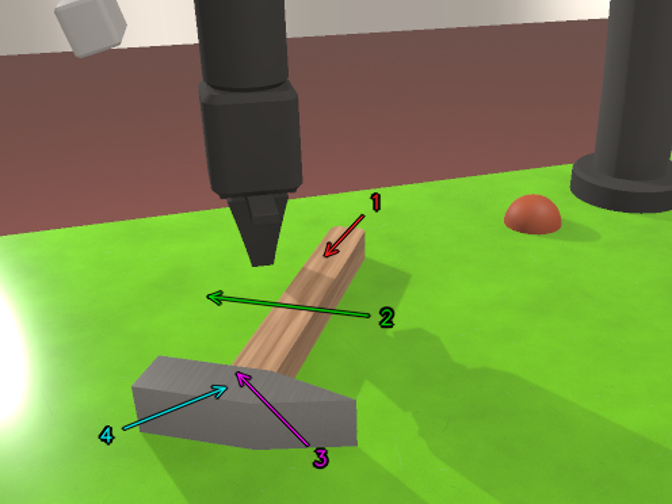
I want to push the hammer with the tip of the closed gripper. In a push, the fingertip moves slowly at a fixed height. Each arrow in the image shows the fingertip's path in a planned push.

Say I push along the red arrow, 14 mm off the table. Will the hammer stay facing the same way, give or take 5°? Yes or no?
Yes
